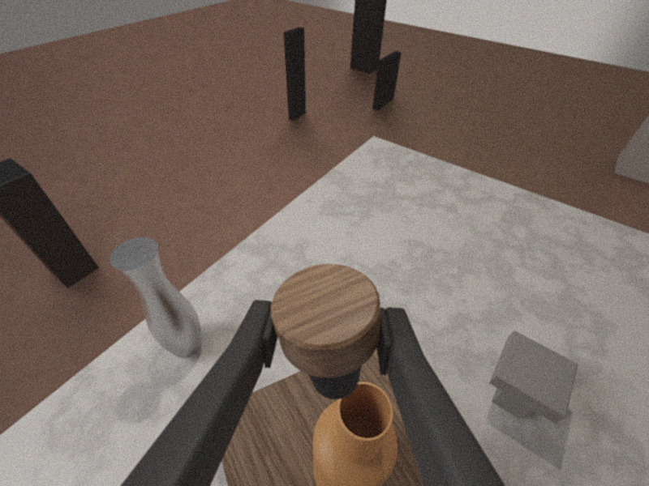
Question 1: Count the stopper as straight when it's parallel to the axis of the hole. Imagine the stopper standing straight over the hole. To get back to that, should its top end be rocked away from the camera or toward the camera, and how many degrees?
Toward the camera, 4 degrees.
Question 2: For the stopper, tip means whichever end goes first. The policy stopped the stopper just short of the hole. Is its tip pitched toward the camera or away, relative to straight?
Its tip is pitched toward the camera.
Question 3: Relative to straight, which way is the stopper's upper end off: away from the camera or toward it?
Its upper end is off away from the camera.
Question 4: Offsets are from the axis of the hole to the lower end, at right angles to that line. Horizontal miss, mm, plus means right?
-15.1 mm
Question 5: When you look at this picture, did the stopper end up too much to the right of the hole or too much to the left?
left
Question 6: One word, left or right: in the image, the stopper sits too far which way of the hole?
left
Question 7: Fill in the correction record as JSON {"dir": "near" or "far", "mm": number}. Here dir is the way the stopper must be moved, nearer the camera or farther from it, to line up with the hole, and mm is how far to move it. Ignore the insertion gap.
{"dir": "far", "mm": 5.5}
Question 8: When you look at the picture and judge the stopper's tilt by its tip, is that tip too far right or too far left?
The tip is too far right.
